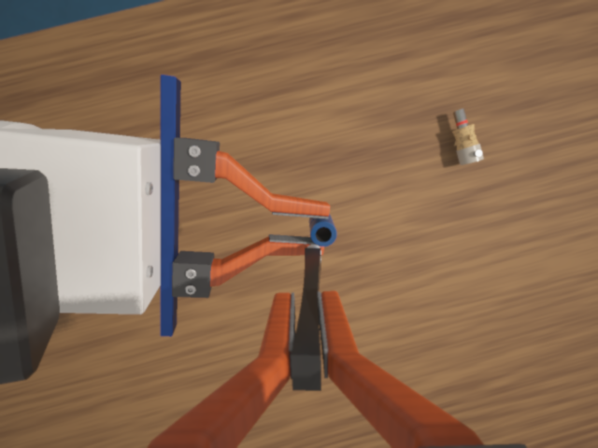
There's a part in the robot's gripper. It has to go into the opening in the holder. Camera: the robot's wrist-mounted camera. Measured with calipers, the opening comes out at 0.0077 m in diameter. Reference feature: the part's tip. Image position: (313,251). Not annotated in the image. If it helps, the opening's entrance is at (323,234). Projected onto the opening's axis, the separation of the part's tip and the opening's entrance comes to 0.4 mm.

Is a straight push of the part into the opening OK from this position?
Not yet. Swing the part's back end 4 deg right, pivoting on its tip. Shift the part 6.0 mm right and 7.2 mm closer to the camera. Then guide it straight in.
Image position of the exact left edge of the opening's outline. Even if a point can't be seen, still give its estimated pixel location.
(315,236)
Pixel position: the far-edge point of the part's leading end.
(314,258)
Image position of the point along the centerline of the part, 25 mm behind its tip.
(312,275)
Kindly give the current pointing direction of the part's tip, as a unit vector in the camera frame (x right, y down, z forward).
[0.07, -0.30, 0.95]
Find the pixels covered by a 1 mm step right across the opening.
2.1
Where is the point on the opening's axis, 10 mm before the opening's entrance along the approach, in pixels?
(325,241)
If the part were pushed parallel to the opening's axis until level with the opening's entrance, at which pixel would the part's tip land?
(313,250)
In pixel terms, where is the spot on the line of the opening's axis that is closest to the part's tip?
(323,234)
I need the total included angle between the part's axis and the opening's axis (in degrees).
4
